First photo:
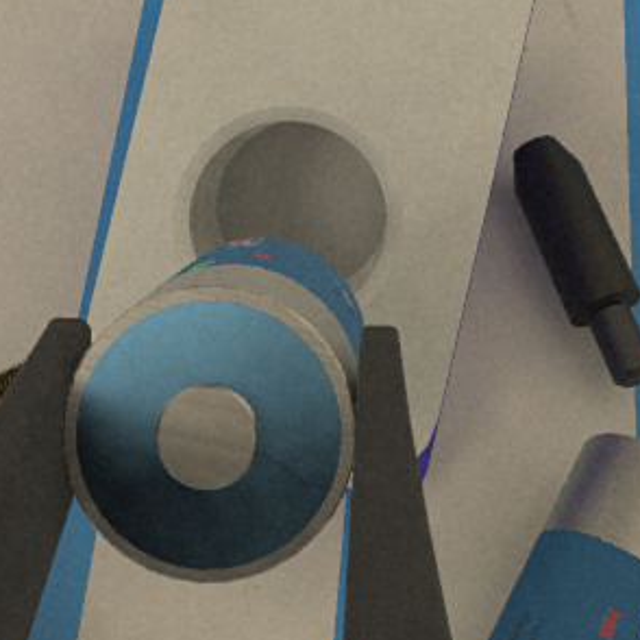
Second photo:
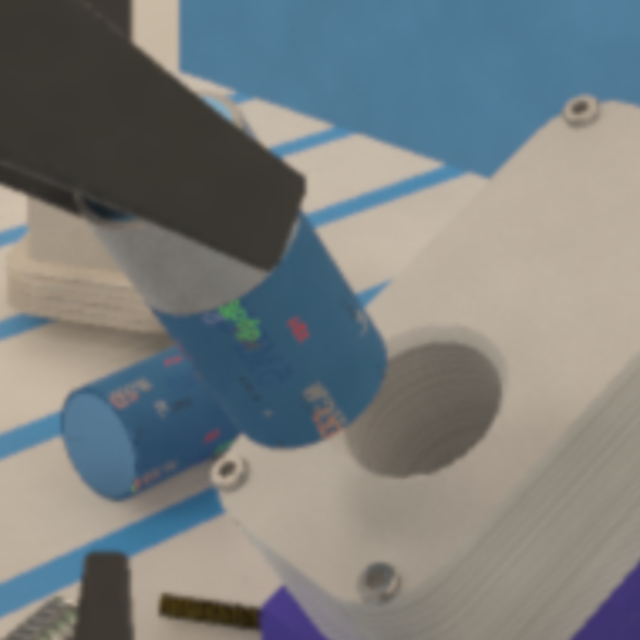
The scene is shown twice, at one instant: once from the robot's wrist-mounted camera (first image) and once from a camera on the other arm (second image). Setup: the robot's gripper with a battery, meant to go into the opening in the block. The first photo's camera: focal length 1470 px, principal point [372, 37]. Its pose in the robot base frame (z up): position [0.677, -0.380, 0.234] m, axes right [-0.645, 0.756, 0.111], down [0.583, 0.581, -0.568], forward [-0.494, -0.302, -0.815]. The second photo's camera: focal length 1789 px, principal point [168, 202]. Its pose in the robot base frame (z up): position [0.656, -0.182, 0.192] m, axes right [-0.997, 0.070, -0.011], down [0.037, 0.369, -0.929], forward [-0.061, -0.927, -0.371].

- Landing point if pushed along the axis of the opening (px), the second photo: [365, 463]
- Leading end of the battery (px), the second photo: [309, 381]
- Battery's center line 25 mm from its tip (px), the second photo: [237, 275]
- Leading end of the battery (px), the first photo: [259, 345]
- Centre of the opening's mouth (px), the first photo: [287, 221]
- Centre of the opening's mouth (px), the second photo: [416, 400]
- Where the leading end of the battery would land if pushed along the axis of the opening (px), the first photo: [274, 320]
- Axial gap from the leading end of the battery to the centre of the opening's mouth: 21.4 mm
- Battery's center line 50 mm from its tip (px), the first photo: [208, 434]
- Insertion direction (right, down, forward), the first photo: [0.01, 0.05, 1.00]

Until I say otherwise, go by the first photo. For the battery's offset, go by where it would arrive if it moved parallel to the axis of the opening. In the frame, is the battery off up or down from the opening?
down

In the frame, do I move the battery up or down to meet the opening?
up
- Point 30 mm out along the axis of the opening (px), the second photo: [341, 280]
